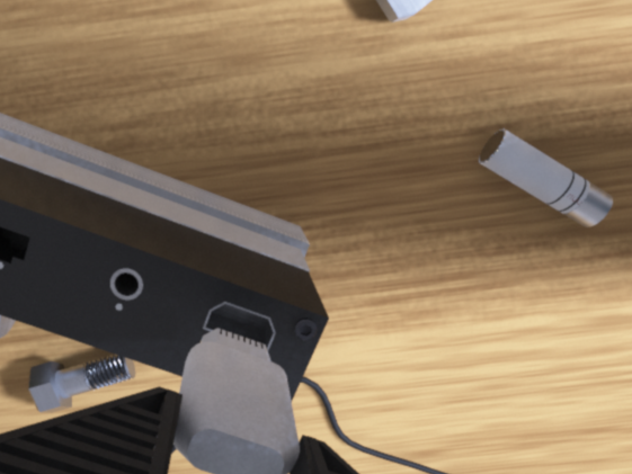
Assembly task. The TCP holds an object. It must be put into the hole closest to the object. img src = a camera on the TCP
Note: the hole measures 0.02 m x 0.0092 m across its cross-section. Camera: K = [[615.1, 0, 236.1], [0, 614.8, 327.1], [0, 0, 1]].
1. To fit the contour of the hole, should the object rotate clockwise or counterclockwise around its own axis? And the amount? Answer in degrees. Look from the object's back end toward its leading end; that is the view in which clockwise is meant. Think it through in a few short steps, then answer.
Across its leading end, its midline runs from (202, 338) to (269, 361)
Matched to the hole, that would run from (202, 338) to (269, 361)
So it's rolled about 0°
So: 0°

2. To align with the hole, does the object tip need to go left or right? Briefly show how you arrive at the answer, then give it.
Leading end at (235, 349), hole at (241, 325)
Gap along the axis ≈ 21.6 mm
Pushed straight in, it lands at (236, 323)
Its miss has a component of 5.5 px left
Scale that way ≈ 3.32 px/mm
Offset = 5.5 / 3.32 = 1.7 mm
So: right

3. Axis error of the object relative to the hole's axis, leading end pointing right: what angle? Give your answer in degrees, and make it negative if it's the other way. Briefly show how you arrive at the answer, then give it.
Leading end at (235, 349)
50 mm back along its center line: (235, 445)
If it were straight, that would be at (235, 445)
The difference has a component of 0.0 px left
At about 5.23 px/mm, that's 0.0 / 5.23 = 0.0 mm
Its back end leans asin(0.0 / 50) = 0° that way
So: 0
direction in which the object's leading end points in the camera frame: [0.00, -0.33, 0.94]
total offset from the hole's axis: 1.8 mm
